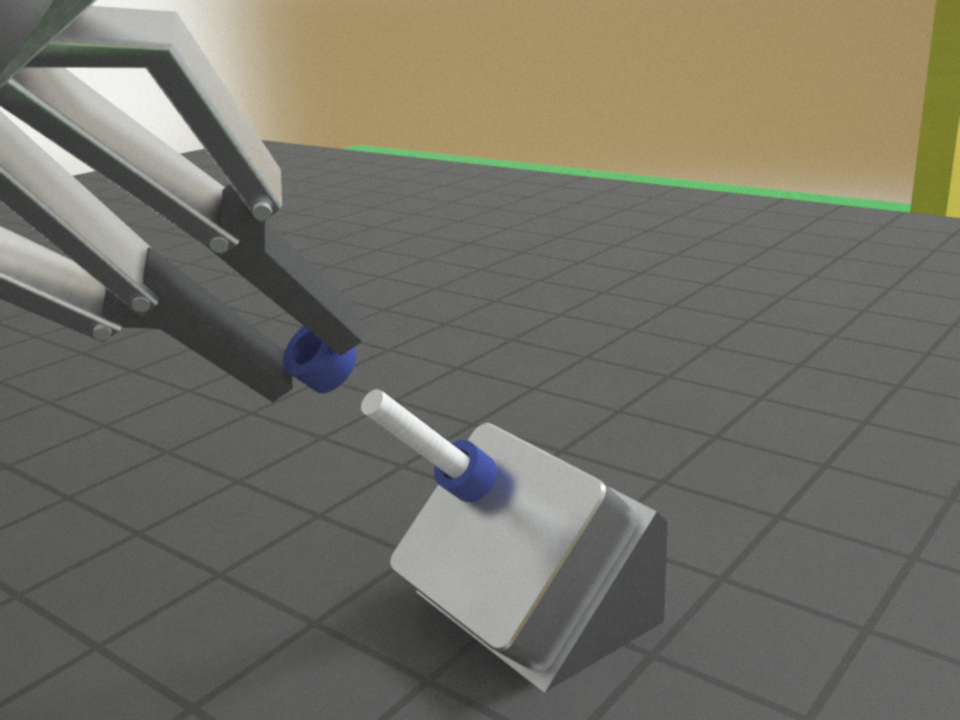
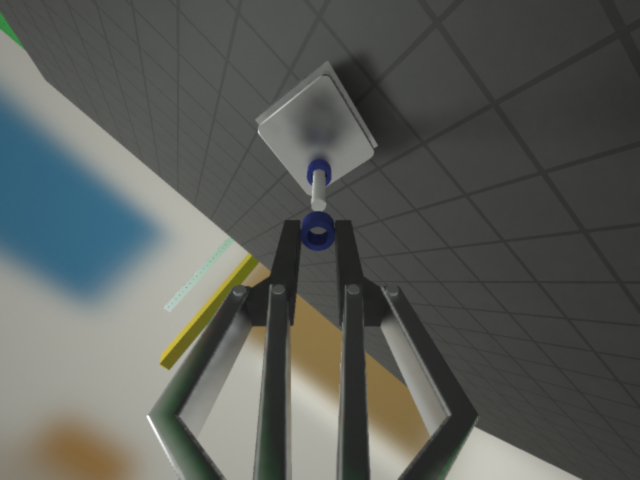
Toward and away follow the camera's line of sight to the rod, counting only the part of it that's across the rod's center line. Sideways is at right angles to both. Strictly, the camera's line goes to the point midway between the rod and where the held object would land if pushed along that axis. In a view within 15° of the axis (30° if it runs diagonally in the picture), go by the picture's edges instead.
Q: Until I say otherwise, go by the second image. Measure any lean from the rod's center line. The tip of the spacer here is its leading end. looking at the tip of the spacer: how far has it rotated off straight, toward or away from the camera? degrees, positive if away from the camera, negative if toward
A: +2°

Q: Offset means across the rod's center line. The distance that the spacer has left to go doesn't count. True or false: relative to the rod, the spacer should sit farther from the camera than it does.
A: False

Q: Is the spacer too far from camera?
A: Yes
